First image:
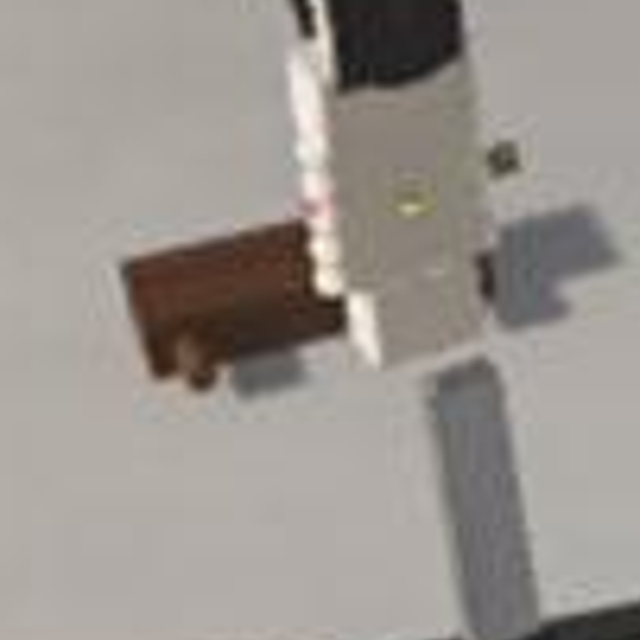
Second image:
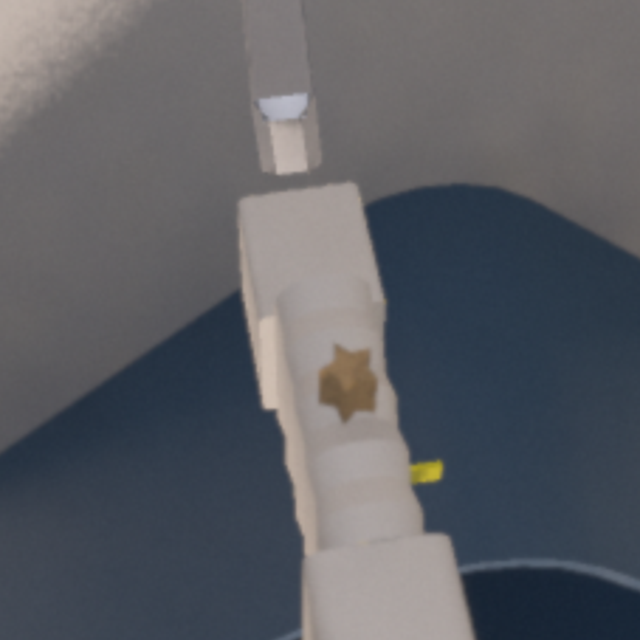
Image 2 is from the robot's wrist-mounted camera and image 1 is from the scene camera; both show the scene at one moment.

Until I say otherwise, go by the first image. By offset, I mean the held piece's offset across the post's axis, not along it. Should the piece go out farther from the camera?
Yes
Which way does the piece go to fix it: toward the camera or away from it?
Away from the camera, 1 mm.
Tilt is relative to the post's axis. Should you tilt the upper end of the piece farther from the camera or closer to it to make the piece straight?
farther
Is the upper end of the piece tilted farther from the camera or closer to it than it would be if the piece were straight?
closer
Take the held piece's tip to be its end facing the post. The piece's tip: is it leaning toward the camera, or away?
away
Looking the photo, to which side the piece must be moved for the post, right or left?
Right
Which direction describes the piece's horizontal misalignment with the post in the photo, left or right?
Left
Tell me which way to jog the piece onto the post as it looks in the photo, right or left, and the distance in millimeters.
Right, 4 millimeters
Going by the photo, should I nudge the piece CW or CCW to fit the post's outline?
Nudge it 4.3° CCW.
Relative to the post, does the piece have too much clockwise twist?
Yes.
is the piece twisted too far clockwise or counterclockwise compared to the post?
clockwise
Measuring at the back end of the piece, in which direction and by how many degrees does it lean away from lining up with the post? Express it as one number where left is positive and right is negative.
-1.8°
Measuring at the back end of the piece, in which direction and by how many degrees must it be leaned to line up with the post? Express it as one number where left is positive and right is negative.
+1.8°
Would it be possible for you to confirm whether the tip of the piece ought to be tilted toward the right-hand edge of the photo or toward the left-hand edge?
It ought to be tilted toward the right-hand edge.
